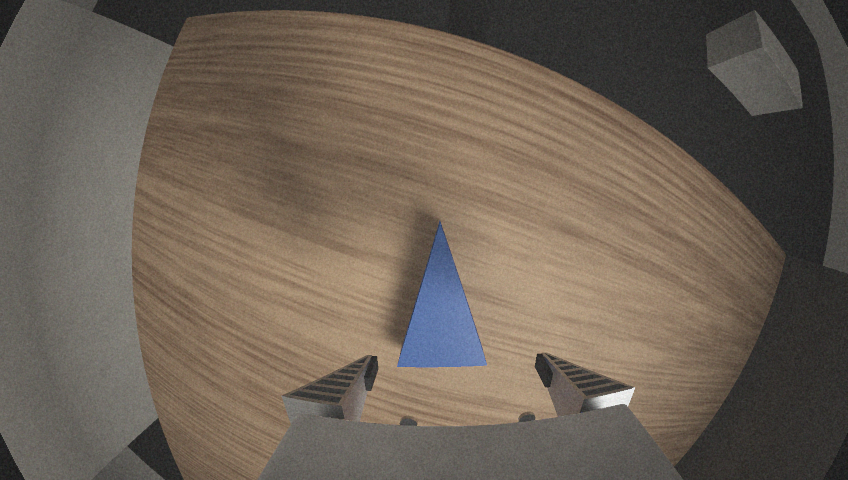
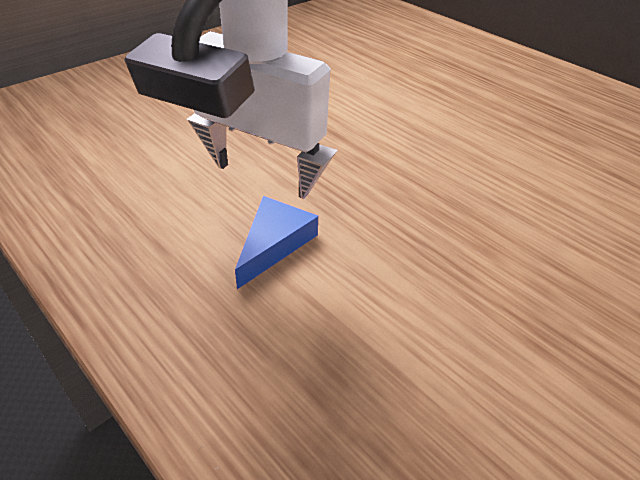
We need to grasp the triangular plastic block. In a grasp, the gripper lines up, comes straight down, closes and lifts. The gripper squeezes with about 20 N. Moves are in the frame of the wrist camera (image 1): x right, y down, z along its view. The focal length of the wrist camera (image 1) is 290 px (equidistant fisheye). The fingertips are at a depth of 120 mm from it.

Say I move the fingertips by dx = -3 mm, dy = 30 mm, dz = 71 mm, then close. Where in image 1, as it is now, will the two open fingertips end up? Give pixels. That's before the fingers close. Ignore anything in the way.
(390, 359) and (492, 359)

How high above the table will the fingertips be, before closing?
9 mm

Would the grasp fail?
Yes

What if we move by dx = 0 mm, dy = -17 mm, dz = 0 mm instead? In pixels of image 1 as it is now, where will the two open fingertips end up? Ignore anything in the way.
(376, 327) and (538, 325)

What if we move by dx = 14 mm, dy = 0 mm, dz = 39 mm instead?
(412, 336) and (534, 333)
